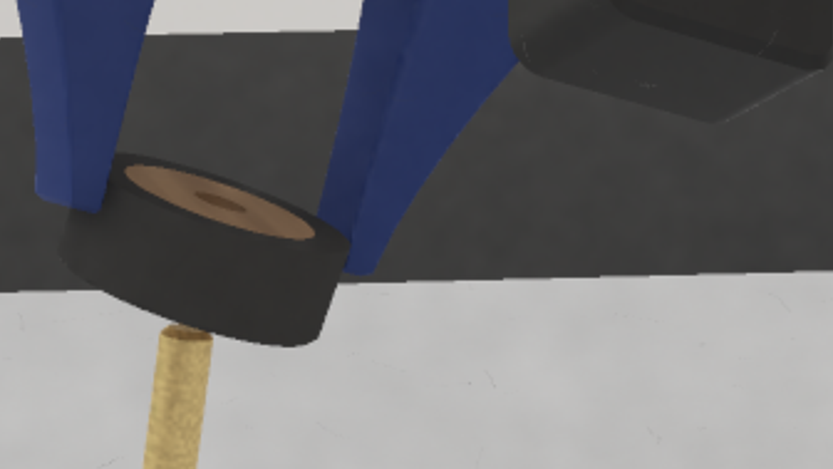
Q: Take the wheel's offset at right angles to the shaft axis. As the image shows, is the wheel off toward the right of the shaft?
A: No
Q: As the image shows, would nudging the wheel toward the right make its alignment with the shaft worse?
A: No
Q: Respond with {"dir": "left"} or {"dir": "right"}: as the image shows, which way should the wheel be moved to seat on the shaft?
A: {"dir": "right"}
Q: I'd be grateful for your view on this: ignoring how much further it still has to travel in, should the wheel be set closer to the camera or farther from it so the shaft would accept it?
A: closer
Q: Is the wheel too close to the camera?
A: No.
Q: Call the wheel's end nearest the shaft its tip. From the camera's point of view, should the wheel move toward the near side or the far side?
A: Toward the near side.
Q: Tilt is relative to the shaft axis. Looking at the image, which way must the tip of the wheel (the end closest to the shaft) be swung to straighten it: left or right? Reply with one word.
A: right
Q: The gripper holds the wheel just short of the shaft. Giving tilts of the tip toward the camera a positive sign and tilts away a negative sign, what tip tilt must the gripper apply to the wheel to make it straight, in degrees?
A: +2°
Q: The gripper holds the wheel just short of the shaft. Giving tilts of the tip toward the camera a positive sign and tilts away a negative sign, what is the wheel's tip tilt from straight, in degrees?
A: -2°
